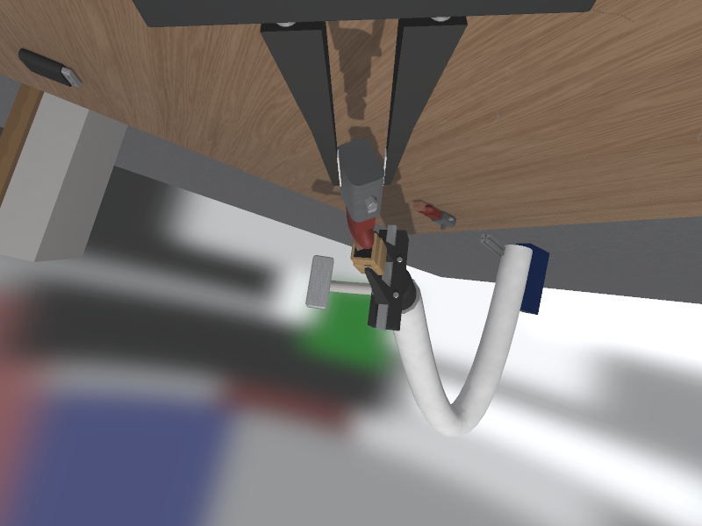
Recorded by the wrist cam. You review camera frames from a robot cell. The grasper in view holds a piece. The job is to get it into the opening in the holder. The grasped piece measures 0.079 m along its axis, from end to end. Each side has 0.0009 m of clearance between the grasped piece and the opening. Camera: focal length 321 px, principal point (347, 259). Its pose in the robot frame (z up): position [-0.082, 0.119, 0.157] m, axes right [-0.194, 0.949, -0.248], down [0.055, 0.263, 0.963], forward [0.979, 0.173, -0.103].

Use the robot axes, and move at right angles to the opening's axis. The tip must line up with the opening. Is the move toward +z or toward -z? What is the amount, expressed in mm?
-z, 0.7 mm
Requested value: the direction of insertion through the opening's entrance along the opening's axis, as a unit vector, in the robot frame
[0.86, 0.50, 0.11]
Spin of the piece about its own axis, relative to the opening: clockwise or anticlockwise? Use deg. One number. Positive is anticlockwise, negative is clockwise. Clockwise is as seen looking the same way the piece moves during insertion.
+30
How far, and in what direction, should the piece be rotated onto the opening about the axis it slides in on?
30 degrees clockwise
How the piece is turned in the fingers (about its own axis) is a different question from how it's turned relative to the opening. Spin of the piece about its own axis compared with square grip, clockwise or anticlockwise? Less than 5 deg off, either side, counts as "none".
Anticlockwise
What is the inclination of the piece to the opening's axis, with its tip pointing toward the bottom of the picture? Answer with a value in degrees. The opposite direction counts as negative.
+4
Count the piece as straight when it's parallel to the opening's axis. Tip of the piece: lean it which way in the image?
Right
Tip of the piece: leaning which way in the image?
Left
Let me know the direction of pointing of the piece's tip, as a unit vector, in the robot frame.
[0.92, 0.29, 0.24]
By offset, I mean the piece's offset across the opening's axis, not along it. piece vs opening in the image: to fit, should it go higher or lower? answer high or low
high
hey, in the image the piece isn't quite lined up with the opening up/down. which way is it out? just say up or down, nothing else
down
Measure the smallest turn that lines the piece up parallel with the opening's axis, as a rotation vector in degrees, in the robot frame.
[-5, 6, 12]
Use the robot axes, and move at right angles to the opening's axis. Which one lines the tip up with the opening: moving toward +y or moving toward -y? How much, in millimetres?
-y, 1.4 mm
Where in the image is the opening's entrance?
(363, 246)
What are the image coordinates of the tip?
(360, 240)
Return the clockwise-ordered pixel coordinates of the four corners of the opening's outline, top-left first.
(357, 235), (372, 236), (370, 257), (354, 256)
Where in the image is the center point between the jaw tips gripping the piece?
(361, 182)
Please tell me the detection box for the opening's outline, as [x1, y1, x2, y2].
[354, 235, 372, 257]
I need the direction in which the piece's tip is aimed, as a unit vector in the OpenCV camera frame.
[0.04, 0.36, 0.93]
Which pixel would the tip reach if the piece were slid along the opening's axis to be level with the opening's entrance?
(365, 247)
